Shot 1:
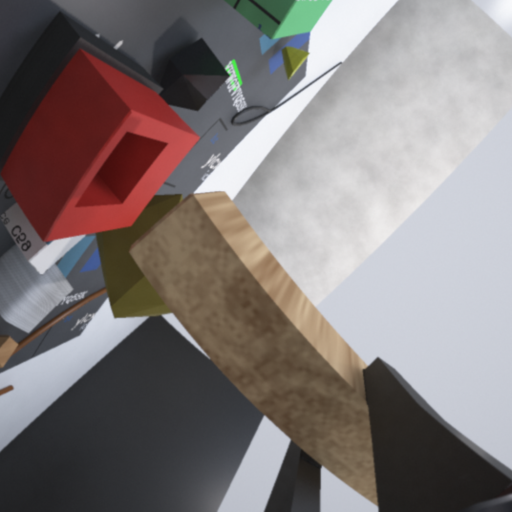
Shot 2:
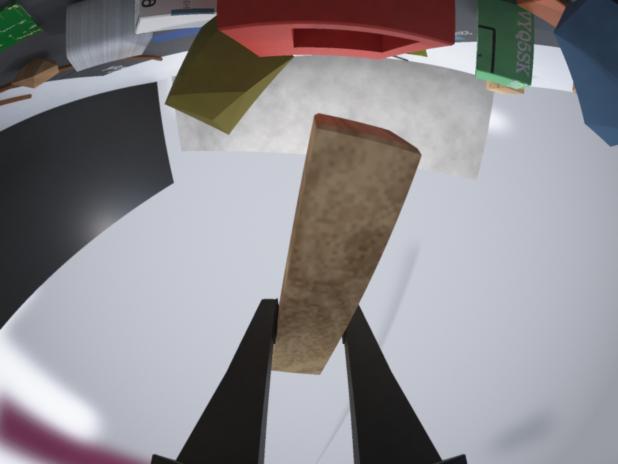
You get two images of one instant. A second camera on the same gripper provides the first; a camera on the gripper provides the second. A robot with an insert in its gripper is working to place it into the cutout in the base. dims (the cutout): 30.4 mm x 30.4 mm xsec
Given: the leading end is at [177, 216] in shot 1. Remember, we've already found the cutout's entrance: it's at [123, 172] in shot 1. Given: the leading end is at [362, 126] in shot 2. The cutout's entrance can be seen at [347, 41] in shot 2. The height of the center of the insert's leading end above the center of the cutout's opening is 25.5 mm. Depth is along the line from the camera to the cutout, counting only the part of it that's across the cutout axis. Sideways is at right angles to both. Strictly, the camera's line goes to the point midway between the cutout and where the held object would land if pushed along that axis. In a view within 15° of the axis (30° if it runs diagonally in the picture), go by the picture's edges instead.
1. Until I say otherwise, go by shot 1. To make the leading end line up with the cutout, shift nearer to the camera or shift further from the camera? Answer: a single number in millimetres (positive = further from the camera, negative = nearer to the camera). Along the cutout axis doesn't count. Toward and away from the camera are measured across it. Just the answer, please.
4.3
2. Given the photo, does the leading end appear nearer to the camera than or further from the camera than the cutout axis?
nearer
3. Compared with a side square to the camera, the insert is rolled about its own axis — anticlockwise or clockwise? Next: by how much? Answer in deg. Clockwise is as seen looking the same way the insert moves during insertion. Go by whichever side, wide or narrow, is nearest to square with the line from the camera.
anticlockwise, 24°
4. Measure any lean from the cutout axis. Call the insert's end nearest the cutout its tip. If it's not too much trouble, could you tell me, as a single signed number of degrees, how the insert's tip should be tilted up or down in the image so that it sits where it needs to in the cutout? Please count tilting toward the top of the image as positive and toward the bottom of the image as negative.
-10°
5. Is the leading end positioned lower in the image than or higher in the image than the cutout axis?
higher
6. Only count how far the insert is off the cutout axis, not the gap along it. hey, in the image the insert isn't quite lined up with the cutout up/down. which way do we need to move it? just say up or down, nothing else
down
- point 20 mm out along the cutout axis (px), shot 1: [161, 214]
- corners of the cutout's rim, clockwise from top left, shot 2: [291, 28], [421, 41], [382, 52], [293, 47]
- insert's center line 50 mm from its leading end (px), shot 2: [325, 260]
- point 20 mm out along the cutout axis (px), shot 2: [345, 106]
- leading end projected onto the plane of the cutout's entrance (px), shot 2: [366, 41]
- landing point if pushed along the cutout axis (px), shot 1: [127, 161]
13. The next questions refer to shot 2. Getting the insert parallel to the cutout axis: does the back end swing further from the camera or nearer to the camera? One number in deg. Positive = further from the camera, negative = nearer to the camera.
2
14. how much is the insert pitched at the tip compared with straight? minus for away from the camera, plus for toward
-2°
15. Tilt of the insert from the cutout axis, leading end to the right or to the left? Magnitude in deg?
right, 11°
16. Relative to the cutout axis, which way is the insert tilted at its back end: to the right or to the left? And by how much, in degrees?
left, 11°
